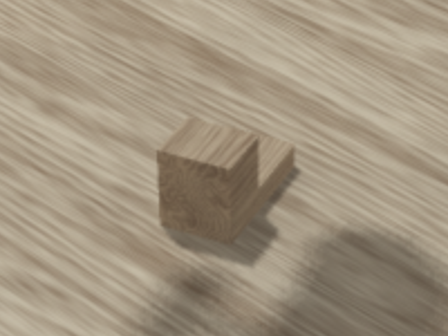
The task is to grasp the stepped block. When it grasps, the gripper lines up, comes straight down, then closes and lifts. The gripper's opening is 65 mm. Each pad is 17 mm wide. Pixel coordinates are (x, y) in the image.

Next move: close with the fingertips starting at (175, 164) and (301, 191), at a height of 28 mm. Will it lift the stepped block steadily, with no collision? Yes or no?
No
